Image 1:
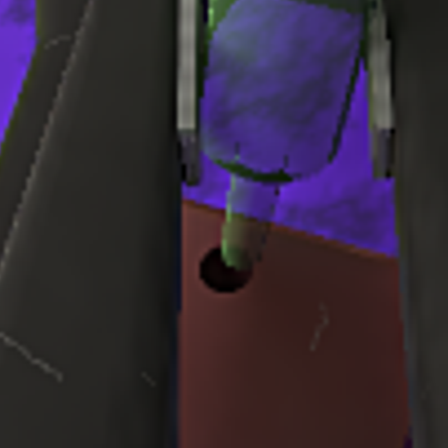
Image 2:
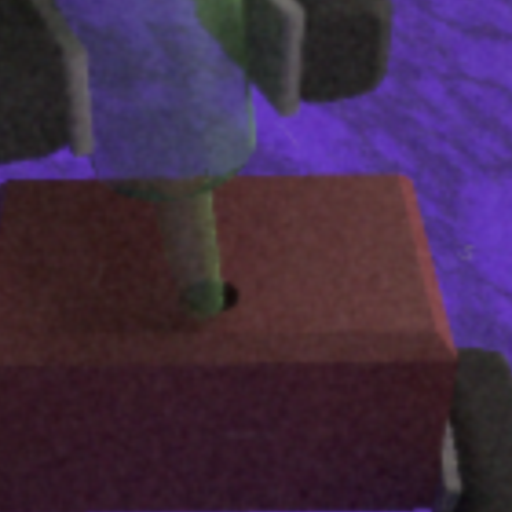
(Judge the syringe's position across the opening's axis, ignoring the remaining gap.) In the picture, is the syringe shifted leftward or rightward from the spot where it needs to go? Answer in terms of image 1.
It's shifted rightward.

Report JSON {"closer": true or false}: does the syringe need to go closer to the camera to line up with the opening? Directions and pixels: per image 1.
{"closer": true}

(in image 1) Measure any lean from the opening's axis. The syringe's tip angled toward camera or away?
toward

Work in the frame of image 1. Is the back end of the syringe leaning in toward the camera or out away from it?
away

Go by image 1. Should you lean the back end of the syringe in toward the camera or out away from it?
toward

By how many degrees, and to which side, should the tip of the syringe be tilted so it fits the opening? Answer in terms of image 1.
10° to the right

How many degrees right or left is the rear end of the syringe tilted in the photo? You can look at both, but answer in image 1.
10° right.

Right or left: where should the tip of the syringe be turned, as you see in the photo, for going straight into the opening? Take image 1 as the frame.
right
